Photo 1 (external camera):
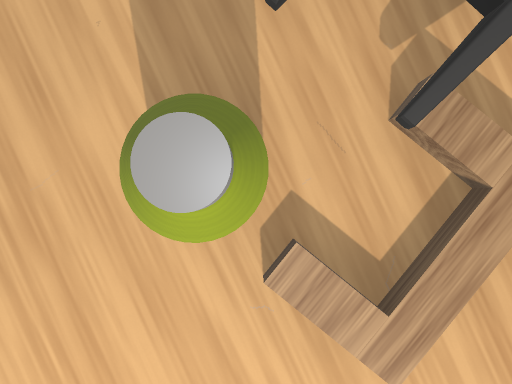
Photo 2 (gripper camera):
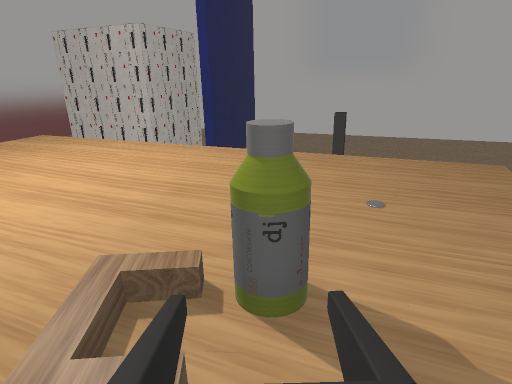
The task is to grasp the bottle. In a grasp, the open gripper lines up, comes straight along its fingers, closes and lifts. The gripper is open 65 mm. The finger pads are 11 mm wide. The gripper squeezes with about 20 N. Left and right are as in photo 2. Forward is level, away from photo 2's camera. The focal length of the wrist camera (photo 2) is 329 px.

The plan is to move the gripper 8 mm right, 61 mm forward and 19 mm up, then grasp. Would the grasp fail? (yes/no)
no
